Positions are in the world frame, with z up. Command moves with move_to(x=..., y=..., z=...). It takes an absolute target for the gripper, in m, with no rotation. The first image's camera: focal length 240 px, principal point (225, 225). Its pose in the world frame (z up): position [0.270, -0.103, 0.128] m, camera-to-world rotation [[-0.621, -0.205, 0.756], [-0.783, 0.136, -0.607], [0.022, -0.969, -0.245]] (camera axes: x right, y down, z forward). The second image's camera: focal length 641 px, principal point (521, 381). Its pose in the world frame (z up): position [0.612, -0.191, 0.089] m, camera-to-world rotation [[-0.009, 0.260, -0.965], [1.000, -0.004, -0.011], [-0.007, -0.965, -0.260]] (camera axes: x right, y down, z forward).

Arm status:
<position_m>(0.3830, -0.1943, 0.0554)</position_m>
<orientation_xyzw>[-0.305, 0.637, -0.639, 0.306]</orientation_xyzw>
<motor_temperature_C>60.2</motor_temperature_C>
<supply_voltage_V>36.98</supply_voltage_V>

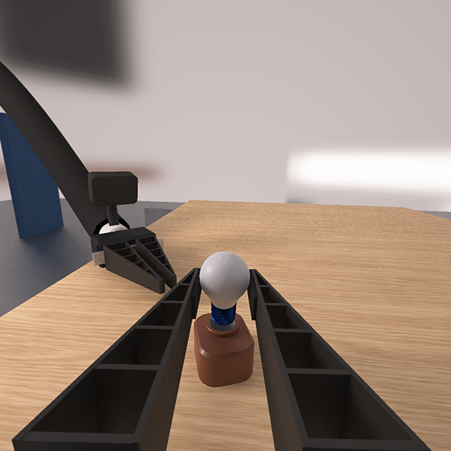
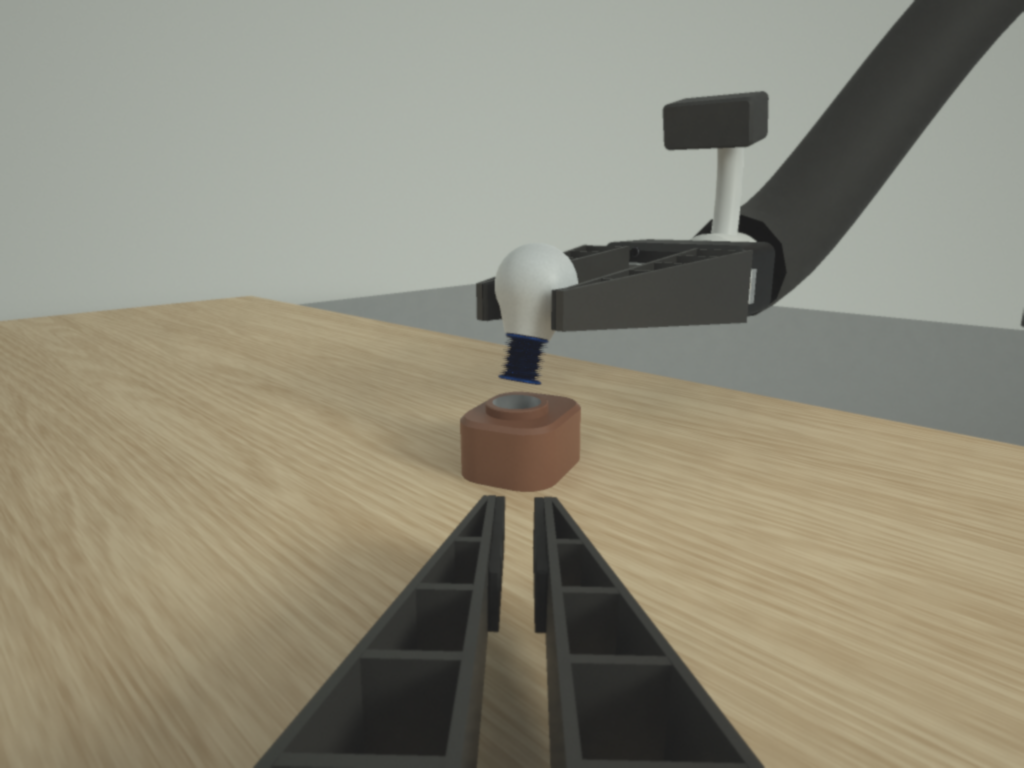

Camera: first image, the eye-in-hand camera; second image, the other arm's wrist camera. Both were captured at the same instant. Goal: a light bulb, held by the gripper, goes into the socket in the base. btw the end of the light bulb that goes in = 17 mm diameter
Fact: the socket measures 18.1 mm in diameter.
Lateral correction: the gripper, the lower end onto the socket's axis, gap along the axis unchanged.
move_to(x=0.3852, y=-0.1953, z=0.0554)
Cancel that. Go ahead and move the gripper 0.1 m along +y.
move_to(x=0.3830, y=-0.0943, z=0.0554)
